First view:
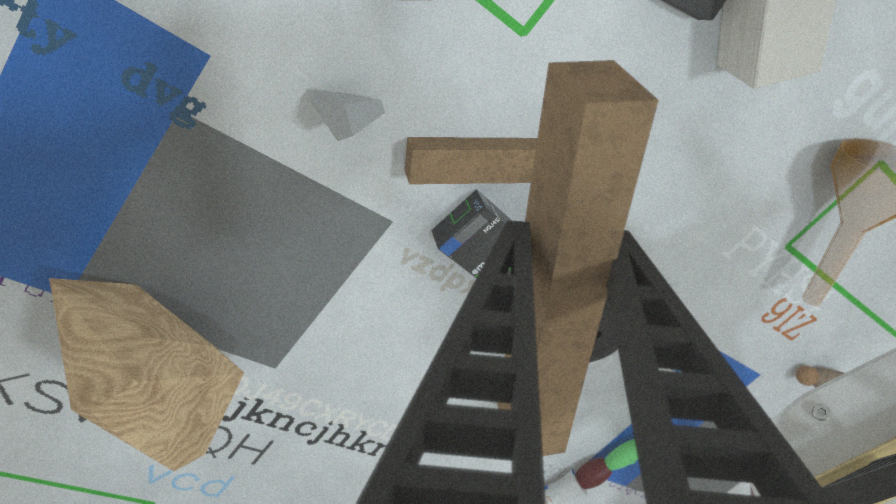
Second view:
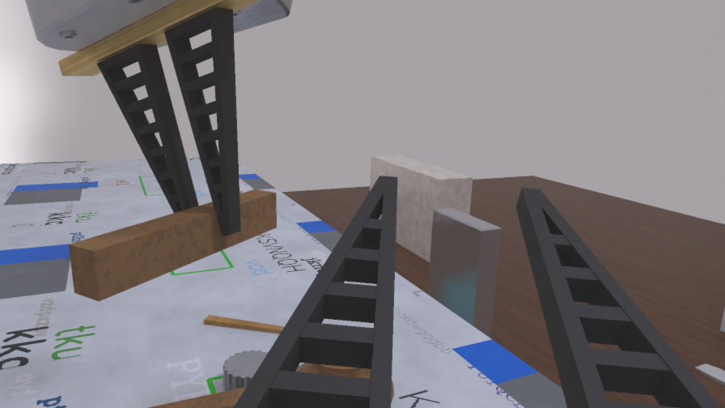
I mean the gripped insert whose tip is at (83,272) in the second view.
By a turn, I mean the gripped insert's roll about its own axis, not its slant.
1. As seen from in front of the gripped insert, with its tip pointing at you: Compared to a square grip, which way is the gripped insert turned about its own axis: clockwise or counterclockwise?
Clockwise

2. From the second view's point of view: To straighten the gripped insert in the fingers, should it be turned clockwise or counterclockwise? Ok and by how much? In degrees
17 deg counterclockwise

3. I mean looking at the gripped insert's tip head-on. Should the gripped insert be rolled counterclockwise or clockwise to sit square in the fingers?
Counterclockwise

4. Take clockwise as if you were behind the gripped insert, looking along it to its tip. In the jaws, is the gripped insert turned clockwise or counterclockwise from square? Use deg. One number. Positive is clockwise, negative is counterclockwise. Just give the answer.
-17
